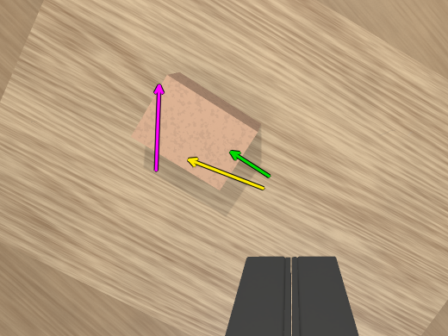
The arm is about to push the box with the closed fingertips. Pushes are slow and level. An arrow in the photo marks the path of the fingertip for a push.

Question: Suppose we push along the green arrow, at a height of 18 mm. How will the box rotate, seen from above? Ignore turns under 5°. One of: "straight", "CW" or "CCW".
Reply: straight
